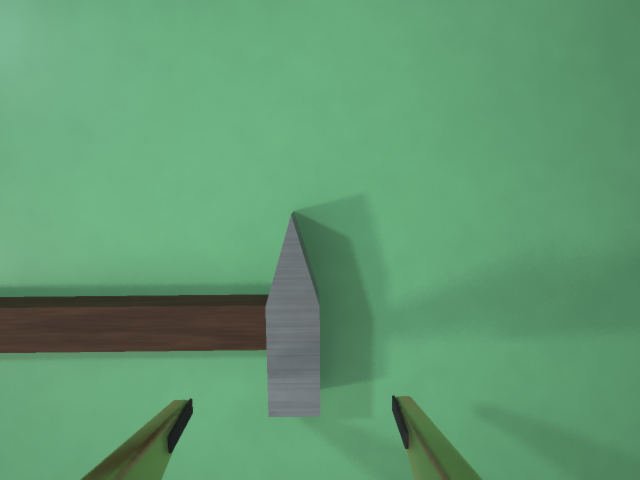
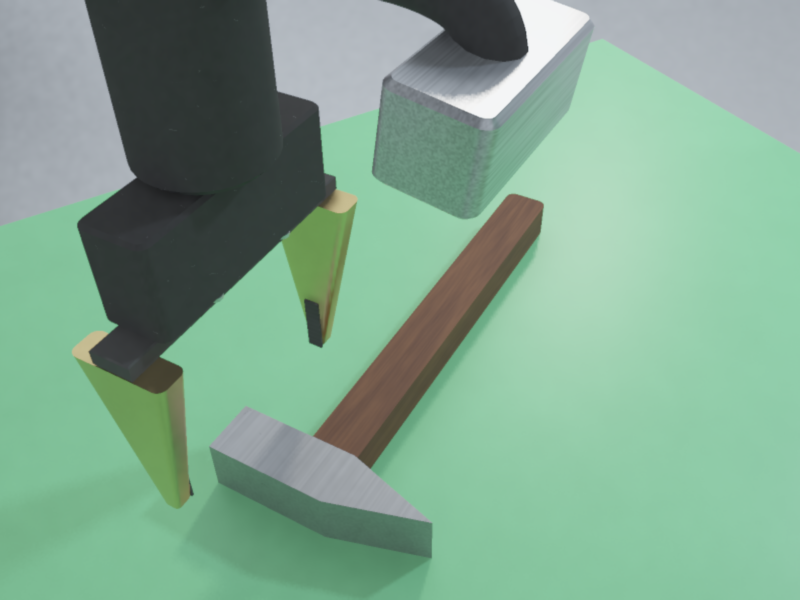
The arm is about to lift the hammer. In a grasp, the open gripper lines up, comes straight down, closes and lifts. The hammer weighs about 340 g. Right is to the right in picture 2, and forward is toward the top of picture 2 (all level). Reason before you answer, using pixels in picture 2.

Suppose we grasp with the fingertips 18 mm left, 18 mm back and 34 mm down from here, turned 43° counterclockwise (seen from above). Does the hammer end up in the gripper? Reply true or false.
Open fingertips: [206, 427] and [225, 599]
Their height above the table: 7 mm
Way in: clear.
The fingers overlap it by 16 mm from their tips.
They only catch its edge, so the first finger pushes it aside.
Answer: false
